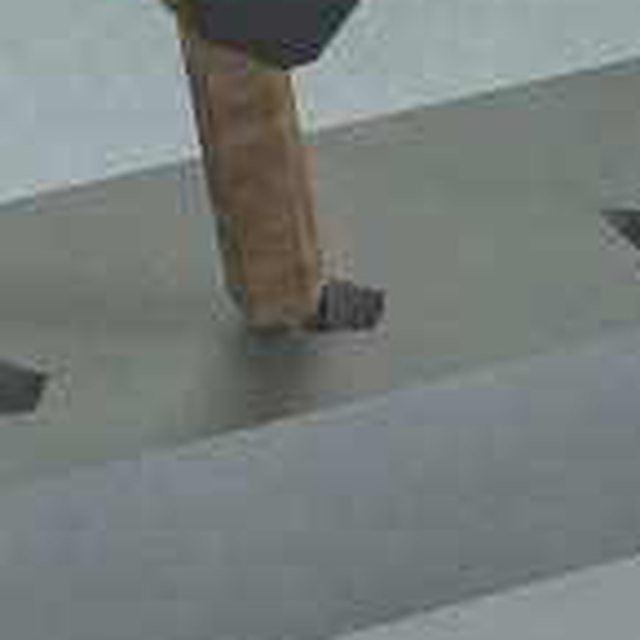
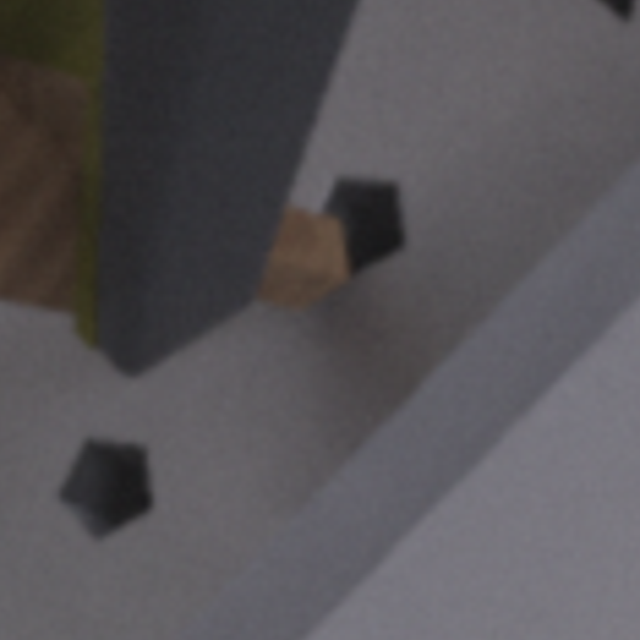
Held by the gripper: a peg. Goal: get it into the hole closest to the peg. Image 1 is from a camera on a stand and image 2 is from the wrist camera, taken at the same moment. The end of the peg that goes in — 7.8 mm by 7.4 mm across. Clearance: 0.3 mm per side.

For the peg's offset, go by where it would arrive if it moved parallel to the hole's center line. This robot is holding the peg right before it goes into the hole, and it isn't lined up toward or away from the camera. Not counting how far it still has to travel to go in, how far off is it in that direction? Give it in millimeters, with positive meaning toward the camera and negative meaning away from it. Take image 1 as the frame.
+2 mm
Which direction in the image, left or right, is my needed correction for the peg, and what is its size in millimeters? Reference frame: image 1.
Right, 4 mm
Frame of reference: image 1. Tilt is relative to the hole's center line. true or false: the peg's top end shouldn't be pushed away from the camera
false
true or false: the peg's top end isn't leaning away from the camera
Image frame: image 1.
true
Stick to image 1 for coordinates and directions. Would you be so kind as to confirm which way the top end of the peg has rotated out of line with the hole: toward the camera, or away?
Toward
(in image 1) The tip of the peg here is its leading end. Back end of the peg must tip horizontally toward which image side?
Right
